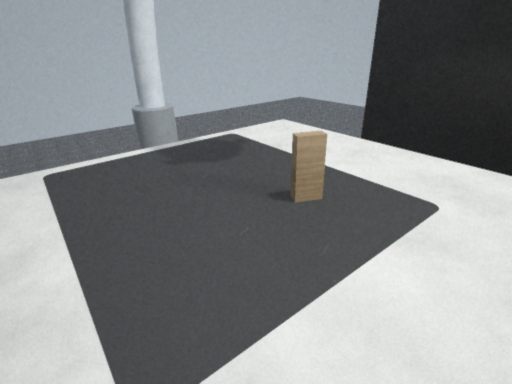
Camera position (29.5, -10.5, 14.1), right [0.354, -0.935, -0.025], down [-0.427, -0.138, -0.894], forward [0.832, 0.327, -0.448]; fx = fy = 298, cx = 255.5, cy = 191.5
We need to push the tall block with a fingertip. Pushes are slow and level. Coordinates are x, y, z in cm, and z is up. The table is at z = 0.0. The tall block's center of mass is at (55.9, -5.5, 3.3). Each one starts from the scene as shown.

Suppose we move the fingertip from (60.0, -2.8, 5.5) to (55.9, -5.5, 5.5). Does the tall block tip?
Yes.

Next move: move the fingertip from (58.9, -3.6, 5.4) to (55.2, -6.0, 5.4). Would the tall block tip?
Yes
